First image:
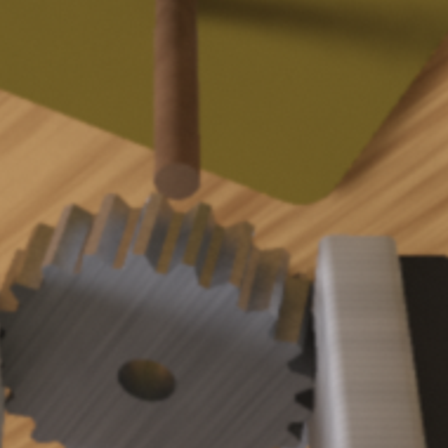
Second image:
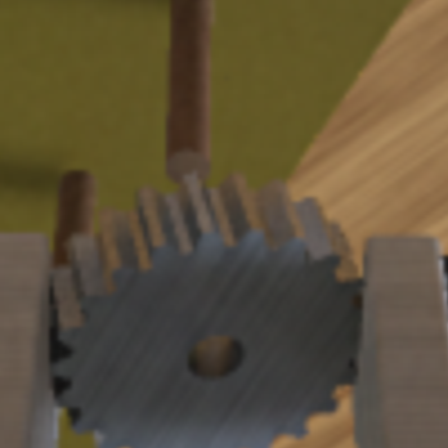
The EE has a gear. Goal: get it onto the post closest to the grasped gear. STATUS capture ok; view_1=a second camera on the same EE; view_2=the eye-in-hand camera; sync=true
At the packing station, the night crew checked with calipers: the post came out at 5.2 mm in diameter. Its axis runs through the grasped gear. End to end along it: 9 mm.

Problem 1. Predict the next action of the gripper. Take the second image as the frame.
Swing the gear's rear end 12° left, pivoting on its leading end. Move the gear 1 mm left. Then push it straight on.
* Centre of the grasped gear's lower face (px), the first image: [165, 318]
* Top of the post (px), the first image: [177, 182]
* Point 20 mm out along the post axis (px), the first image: [178, 306]
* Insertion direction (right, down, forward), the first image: [-0.01, -0.68, 0.74]
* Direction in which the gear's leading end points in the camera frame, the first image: [0.19, -0.67, 0.72]
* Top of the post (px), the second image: [188, 168]
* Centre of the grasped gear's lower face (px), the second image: [198, 298]
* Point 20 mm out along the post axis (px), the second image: [185, 290]
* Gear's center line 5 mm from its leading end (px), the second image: [208, 331]
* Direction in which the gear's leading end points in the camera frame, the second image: [-0.21, -0.66, 0.72]
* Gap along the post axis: 21 mm
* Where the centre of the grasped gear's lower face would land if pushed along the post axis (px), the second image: [200, 166]
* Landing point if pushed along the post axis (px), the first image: [165, 183]

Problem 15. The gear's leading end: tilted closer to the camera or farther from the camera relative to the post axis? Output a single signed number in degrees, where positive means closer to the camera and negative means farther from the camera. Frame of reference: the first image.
1
